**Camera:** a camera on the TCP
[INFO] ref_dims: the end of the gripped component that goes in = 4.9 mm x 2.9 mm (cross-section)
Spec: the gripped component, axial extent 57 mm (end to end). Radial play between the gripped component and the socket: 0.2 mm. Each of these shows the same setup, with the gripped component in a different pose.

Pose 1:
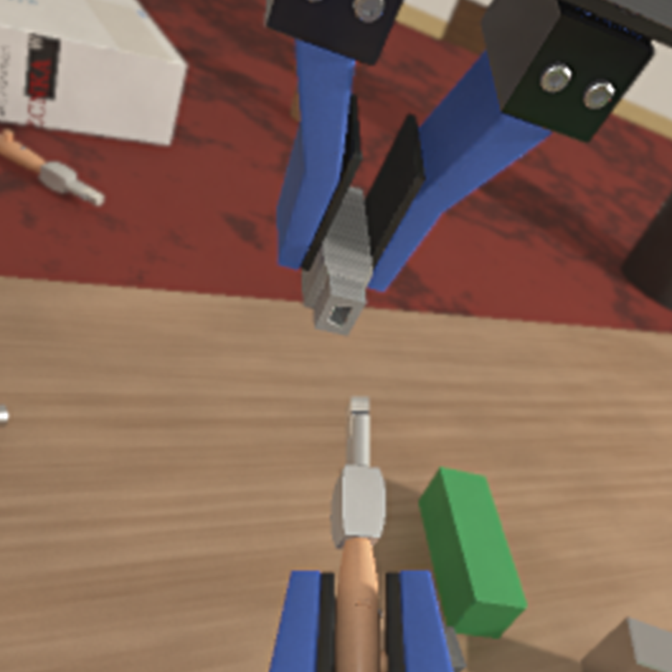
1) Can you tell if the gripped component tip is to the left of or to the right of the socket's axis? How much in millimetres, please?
1.7 mm right

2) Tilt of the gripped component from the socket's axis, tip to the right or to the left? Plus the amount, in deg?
5 degrees right

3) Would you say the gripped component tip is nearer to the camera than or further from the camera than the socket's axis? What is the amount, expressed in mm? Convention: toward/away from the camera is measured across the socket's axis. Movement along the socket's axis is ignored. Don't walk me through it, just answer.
1.3 mm nearer
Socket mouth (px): (339, 316)
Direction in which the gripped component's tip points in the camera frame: [0.01, -0.91, 0.42]

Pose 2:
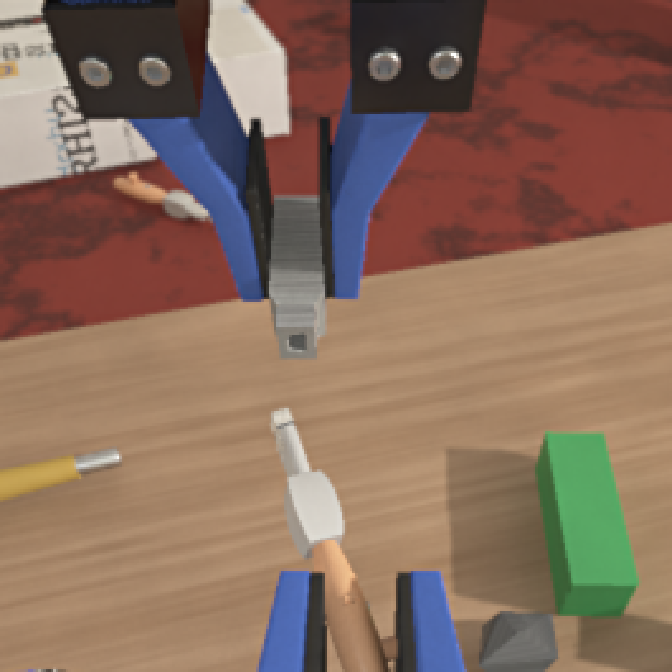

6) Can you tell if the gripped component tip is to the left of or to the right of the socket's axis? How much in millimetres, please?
2.8 mm left

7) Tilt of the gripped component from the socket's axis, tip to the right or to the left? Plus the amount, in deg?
18 degrees left

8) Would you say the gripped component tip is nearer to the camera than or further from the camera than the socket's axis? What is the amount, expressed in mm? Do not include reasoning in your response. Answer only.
1.4 mm nearer
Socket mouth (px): (297, 343)
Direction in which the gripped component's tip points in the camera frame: [-0.31, -0.84, 0.44]

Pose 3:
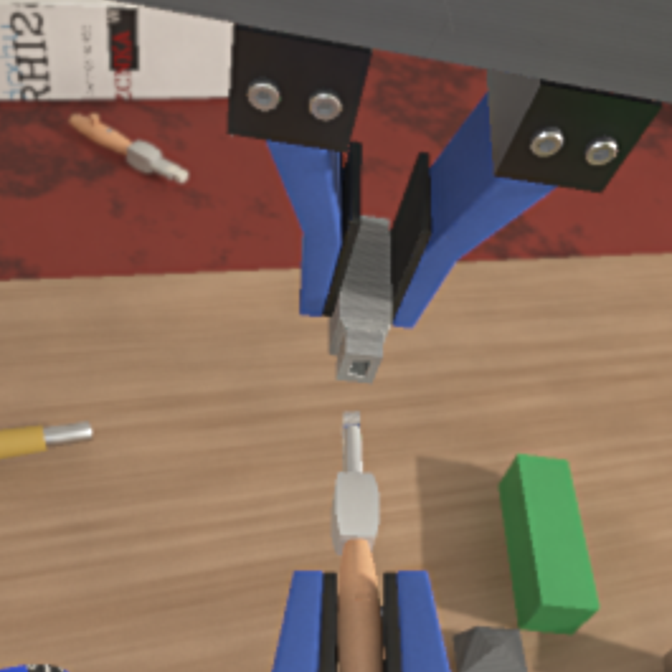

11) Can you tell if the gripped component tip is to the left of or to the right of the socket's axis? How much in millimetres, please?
1.8 mm left

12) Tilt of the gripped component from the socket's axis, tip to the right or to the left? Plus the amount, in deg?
2 degrees left

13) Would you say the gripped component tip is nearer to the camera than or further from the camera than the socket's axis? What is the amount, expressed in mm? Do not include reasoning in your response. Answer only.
1.6 mm nearer
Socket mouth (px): (359, 368)
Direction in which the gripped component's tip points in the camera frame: [-0.03, -0.83, 0.55]

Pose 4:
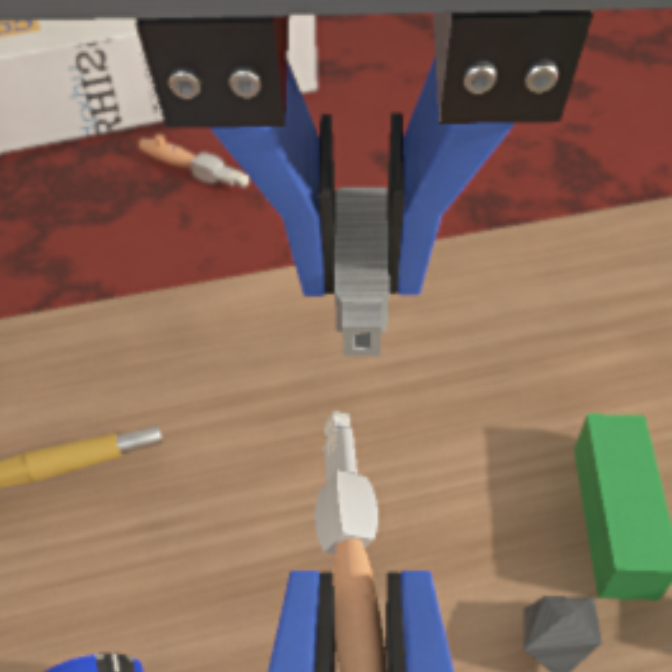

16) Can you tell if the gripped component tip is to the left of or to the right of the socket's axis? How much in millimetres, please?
4.9 mm left

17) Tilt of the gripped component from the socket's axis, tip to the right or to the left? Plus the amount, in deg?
6 degrees left

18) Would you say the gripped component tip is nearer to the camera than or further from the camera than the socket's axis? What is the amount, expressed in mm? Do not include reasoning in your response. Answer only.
0.9 mm further
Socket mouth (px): (361, 341)
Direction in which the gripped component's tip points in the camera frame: [-0.09, -0.83, 0.55]

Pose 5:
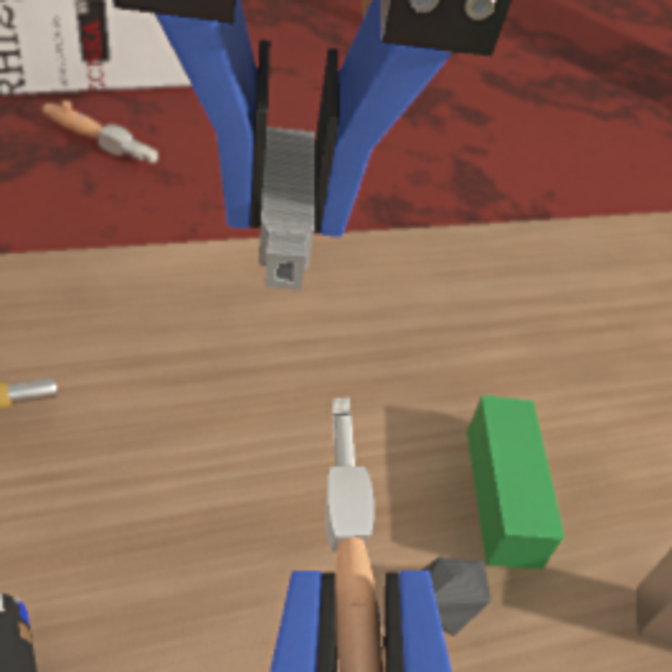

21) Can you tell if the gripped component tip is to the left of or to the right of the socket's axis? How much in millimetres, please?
10.1 mm right

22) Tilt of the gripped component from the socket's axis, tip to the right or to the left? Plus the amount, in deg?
3 degrees left

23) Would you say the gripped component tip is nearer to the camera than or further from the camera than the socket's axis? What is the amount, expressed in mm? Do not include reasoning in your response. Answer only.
0.4 mm further
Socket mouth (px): (285, 272)
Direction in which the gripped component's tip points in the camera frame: [-0.07, -0.90, 0.43]

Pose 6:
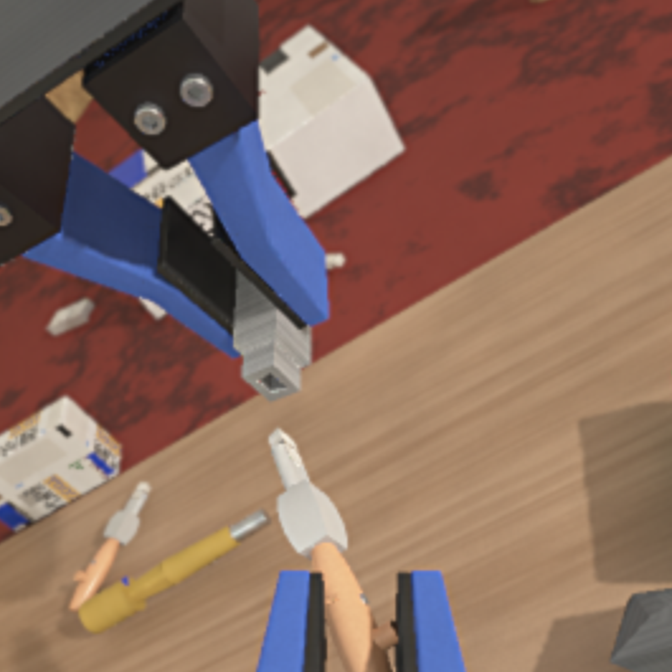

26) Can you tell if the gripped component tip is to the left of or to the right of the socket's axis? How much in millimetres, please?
1.7 mm right

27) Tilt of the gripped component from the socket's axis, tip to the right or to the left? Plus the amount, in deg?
17 degrees left

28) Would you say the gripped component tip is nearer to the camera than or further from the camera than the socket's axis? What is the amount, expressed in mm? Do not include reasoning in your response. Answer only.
0.2 mm further
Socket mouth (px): (271, 384)
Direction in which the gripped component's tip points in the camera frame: [-0.32, -0.74, 0.59]

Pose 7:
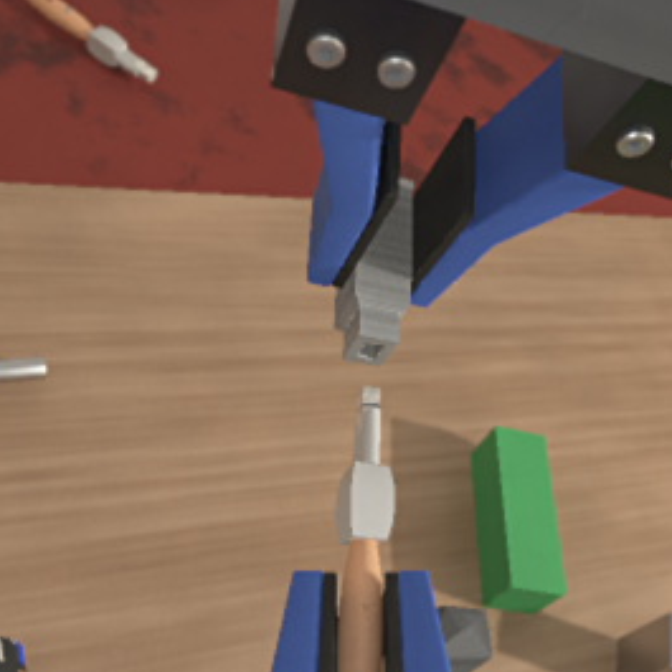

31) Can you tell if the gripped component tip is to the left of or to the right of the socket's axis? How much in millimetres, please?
0.1 mm left

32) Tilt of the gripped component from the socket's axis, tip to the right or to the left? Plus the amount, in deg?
0 degrees

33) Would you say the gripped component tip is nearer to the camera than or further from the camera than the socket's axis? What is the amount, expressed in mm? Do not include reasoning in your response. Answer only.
0.1 mm nearer
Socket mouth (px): (370, 351)
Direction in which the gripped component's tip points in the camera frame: [0.04, -0.95, 0.32]

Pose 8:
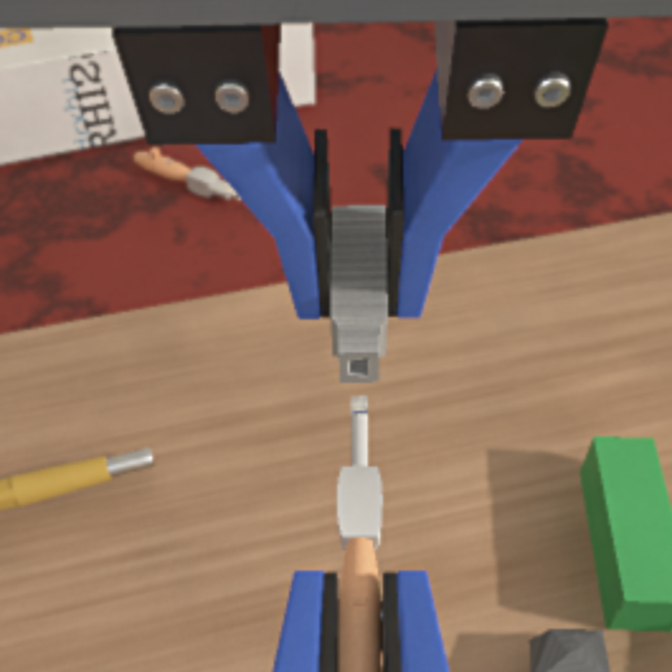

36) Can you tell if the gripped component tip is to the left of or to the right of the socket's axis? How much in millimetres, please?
0.0 mm

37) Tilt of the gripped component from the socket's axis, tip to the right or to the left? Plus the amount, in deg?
0 degrees

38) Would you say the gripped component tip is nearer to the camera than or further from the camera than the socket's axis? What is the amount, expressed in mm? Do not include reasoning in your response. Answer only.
0.0 mm
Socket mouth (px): (359, 368)
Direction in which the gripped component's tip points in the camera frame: [0.01, -0.91, 0.42]
